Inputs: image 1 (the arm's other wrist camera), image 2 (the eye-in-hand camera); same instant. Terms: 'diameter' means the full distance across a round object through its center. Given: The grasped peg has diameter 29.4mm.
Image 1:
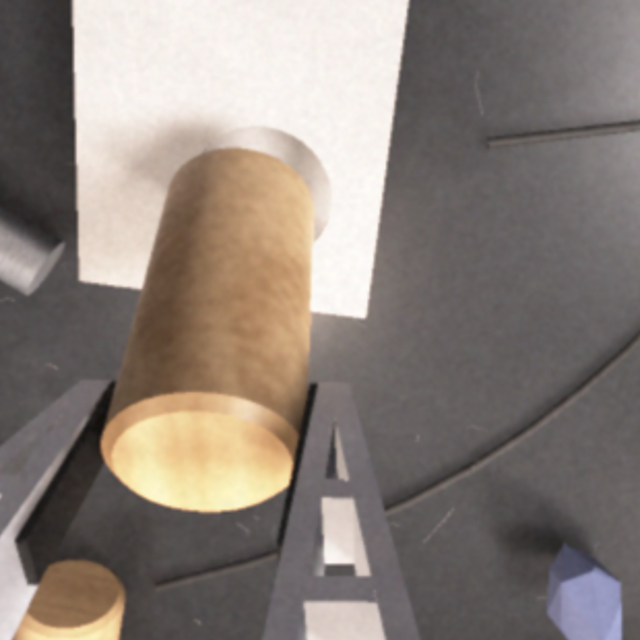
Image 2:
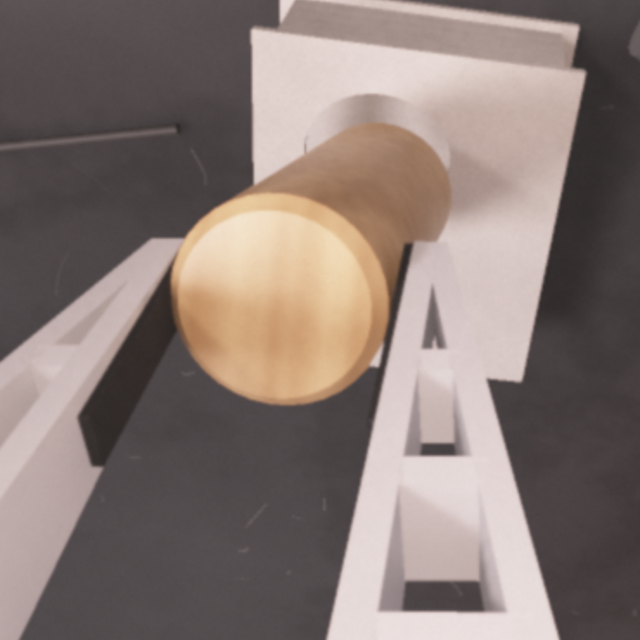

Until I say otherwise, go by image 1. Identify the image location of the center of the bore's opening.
(262, 196)
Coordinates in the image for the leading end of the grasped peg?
(242, 203)
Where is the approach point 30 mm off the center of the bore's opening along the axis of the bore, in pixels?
(233, 242)
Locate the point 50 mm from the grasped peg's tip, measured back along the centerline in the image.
(213, 397)
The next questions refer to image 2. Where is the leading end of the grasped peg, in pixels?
(380, 193)
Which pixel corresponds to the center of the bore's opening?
(377, 157)
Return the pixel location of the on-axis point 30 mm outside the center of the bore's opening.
(354, 246)
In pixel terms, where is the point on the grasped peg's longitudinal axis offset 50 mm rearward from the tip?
(303, 274)
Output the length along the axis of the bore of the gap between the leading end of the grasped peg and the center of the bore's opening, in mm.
10.8 mm
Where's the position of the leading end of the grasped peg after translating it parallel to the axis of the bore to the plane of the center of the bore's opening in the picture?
(387, 164)
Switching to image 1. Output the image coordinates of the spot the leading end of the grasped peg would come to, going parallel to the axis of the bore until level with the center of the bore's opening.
(252, 189)
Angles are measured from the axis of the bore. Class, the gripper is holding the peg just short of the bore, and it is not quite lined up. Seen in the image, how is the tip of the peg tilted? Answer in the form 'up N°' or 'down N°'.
up 21°
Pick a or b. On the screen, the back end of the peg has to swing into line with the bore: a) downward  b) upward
b
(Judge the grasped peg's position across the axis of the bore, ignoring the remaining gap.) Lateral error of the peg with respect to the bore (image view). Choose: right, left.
Left
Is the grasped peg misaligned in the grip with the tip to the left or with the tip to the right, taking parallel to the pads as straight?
left
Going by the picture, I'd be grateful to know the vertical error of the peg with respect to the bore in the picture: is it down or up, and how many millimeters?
Up, 1.6 mm
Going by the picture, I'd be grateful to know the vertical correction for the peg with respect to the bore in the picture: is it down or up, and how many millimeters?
Down, 1.6 mm
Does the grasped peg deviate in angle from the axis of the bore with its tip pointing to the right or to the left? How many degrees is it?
left, 4 degrees
